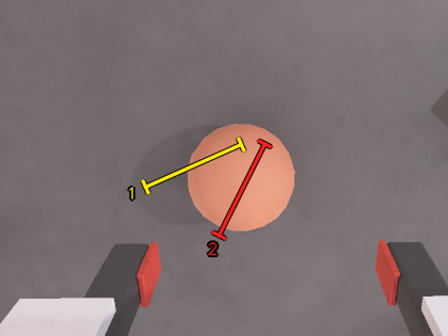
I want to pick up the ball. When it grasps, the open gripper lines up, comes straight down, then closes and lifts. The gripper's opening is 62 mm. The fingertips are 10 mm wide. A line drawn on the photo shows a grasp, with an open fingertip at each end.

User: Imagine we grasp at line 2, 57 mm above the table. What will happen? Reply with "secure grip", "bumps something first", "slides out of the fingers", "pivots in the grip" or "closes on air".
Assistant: slides out of the fingers
